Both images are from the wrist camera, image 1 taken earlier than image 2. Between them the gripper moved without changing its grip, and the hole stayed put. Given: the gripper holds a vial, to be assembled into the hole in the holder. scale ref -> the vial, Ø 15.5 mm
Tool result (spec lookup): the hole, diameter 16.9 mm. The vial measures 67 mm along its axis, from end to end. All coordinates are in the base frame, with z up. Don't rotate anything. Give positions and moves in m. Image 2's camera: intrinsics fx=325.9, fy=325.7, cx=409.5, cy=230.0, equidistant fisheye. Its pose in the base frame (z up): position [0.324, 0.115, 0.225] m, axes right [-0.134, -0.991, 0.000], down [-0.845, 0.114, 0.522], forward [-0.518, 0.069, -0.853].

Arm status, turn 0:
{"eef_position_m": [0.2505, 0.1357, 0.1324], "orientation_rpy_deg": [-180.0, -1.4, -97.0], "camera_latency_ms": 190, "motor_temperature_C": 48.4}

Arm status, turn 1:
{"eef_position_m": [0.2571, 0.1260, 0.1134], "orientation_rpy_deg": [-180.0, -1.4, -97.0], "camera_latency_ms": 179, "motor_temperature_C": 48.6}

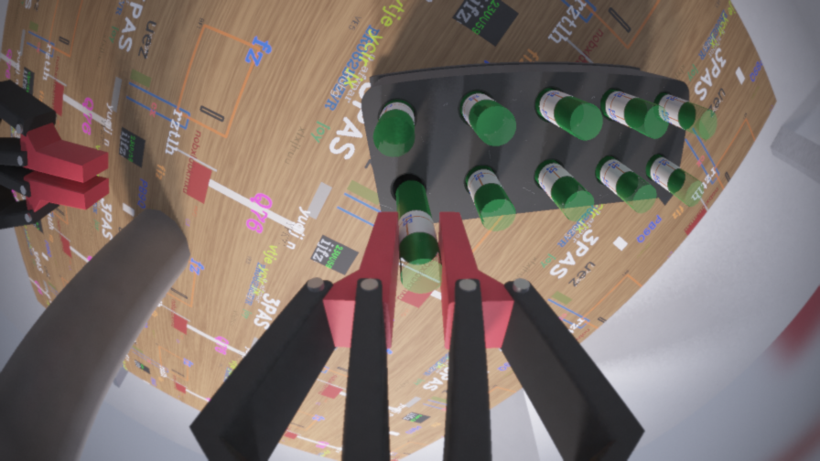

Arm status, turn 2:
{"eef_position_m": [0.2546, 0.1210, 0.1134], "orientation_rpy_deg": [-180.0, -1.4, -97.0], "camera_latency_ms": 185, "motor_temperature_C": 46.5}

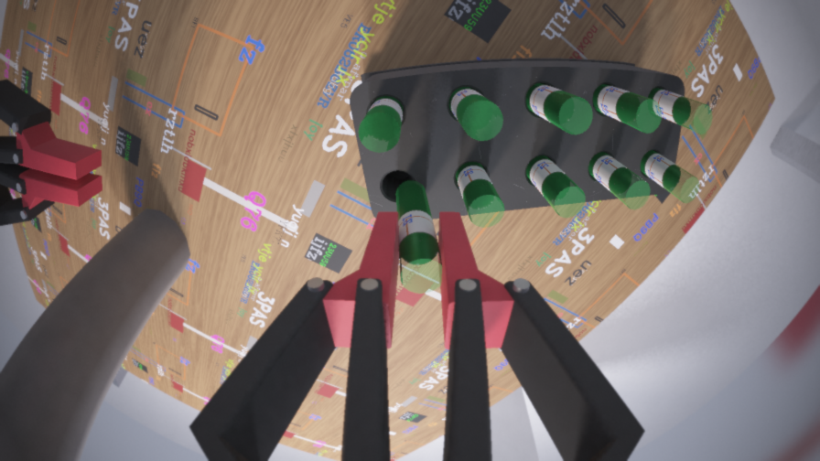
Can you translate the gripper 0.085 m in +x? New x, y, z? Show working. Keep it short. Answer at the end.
Now at [0.2546, 0.1210, 0.1134]
Move by [0.0850, 0.0000, 0.0000]
x: 0.2546 + 0.0850 = 0.3396
y: 0.1210 + 0.0000 = 0.1210
z: 0.1134 + 0.0000 = 0.1134
=> [0.3396, 0.1210, 0.1134]
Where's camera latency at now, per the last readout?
185 ms
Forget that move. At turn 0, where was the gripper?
[0.2505, 0.1357, 0.1324]
